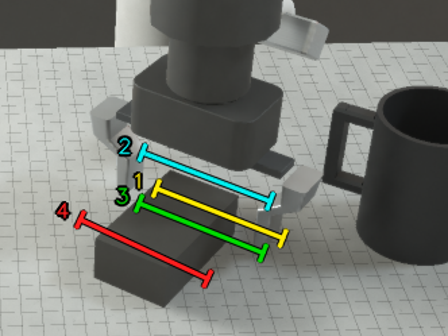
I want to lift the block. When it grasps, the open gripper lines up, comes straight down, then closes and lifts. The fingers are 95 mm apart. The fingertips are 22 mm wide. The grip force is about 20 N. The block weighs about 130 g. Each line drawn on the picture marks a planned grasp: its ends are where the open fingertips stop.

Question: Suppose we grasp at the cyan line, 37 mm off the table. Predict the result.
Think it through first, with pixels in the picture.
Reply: Open fingertips: [142, 152] and [270, 201]
Way in: clear.
Between the pads: nothing. They close 5 mm short of it.
Answer: The fingers miss it, and close on air.
